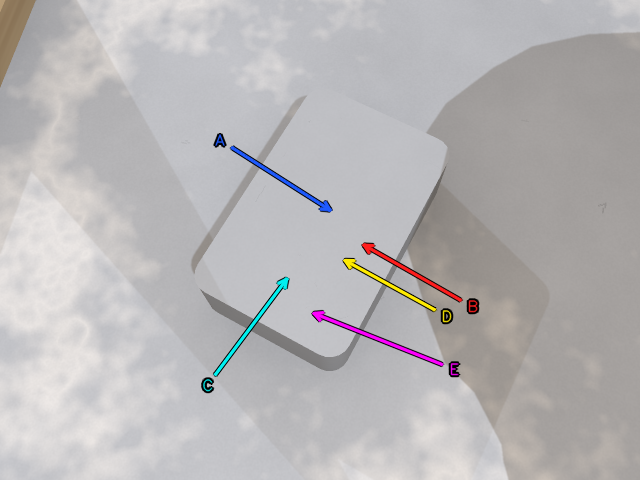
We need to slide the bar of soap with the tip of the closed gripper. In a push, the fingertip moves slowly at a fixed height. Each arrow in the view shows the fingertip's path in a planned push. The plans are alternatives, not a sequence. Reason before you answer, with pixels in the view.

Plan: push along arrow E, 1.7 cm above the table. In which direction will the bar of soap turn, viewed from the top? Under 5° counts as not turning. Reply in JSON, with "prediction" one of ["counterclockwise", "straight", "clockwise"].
Center of mass: (326, 226)
Path: (441, 364) to (314, 313)
Looking along the push, its line passes 3.0 cm left of the center of mass.
Pushing on the left turns it clockwise.
Answer: {"prediction": "clockwise"}

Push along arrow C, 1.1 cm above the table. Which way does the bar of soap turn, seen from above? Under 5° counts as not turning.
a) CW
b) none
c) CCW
Center of mass: (326, 226)
Path: (215, 374) to (286, 279)
The line of the push goes through the center of mass.
That leaves almost no lever to turn it.
Answer: b
